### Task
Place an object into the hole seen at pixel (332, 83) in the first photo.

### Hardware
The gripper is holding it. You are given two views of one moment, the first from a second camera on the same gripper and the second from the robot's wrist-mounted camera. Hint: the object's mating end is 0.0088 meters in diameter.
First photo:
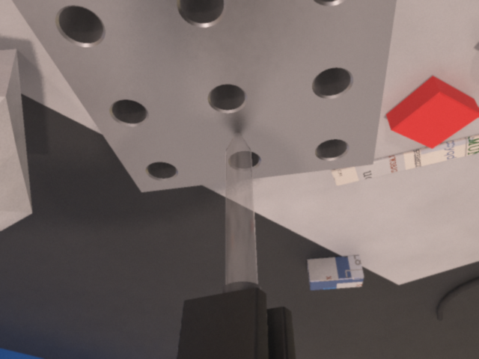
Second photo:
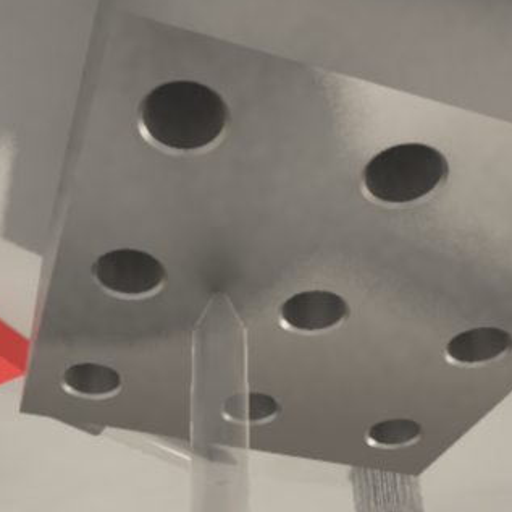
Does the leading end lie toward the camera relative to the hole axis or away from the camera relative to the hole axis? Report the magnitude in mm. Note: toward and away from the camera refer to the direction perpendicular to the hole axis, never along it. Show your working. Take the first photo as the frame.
The first photo: leading end at (237, 134), hole at (332, 83)
The second photo: leading end at (219, 295), hole at (250, 409)
Let g be the gap along the axis, d the offset away from the first photo's camera, and s the offset to the right in the first photo
s ≈ -32.5 mm
In the first photo it looks 8.6 mm out along the axis: 0.69 g + 0.71 d + 0.13 s = 8.6
In the second photo it looks -19.3 mm out along the axis: 0.85 g - 0.19 d + 0.49 s = -19.3
Solving: g = 0.1 mm, d = 18.0 mm
Final answer: Away, 18.0 mm

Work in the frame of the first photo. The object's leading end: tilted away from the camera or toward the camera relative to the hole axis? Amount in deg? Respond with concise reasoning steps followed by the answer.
If it were straight, the object would be seen about 49° from end-on
It's seen about 49° from end-on
Its tail end leans 49 - 49 = 0°
Final answer: 0°

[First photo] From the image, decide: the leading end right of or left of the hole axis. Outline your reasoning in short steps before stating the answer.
Leading end at (237, 134), hole at (332, 83)
Gap along the axis ≈ 0.2 mm
Pushed straight in, it lands at (237, 134)
Its miss has a component of 99.2 px left
Scale that way ≈ 3.05 px/mm
Offset = 99.2 / 3.05 = 32.5 mm
Final answer: Left

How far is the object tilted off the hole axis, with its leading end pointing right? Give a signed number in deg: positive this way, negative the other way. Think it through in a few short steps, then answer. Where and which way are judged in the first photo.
Leading end at (237, 134)
50 mm back along its center line: (241, 268)
If it were straight, that would be at (241, 268)
The difference has a component of 0.0 px left
At about 3.51 px/mm, that's 0.0 / 3.51 = 0.0 mm
Its tail end leans asin(0.0 / 50) = 0° that way
Final answer: 0

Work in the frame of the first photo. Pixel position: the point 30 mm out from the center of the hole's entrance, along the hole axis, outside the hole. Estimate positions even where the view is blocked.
(349, 160)

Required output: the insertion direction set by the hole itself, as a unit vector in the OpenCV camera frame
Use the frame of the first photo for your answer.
[-0.02, -0.82, 0.58]

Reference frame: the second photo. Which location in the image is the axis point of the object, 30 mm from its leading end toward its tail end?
(219, 450)

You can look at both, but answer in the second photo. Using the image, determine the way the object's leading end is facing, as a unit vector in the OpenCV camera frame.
[0.00, -0.84, 0.55]

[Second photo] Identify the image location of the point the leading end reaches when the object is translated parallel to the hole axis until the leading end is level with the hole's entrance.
(219, 295)

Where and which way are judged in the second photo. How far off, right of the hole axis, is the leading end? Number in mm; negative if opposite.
-5.5

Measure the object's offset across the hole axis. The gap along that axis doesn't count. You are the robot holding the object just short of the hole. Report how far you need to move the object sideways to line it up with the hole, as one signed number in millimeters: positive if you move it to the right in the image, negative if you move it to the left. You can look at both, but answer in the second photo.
+5.5 mm

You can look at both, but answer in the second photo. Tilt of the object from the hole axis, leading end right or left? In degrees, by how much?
0°
